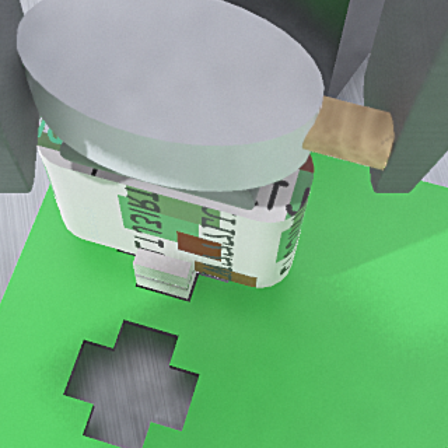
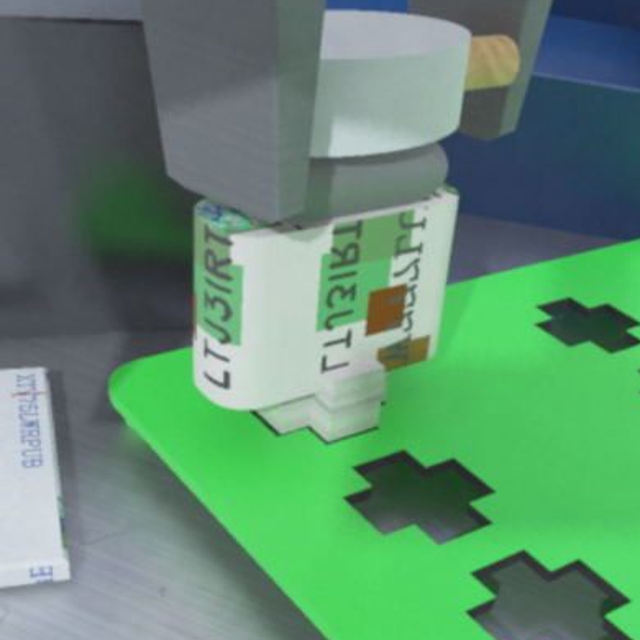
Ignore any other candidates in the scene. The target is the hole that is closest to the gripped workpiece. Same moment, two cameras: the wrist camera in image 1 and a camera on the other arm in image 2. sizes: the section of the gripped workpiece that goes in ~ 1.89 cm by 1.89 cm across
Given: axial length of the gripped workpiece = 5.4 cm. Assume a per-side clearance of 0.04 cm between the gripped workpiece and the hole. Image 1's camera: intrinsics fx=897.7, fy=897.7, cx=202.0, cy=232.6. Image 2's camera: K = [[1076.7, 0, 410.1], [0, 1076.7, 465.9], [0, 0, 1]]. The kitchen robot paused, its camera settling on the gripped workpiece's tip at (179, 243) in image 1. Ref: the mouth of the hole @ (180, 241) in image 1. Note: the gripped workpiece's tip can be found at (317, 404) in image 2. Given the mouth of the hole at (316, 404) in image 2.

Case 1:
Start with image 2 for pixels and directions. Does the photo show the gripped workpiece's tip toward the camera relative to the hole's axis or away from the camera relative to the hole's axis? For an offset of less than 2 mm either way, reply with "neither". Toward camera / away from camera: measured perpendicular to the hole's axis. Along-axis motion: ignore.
neither
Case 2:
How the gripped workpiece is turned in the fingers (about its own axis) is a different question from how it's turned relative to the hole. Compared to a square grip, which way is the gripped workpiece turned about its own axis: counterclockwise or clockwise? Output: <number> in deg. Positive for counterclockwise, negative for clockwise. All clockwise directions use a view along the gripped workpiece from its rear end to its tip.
-17
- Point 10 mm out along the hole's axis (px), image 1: (178, 217)
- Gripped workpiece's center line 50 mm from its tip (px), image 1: (168, 78)
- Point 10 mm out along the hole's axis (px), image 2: (320, 346)
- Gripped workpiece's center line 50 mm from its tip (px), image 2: (344, 63)
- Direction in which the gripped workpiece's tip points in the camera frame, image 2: [-0.12, 0.81, 0.57]
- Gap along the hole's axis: 0.2 mm
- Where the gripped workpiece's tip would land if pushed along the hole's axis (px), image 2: (317, 405)
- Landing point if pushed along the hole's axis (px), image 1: (179, 243)
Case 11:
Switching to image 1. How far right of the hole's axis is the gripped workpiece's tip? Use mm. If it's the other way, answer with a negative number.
-0.1
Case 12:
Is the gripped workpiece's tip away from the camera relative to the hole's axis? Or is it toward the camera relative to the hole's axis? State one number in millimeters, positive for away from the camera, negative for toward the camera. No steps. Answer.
-0.3
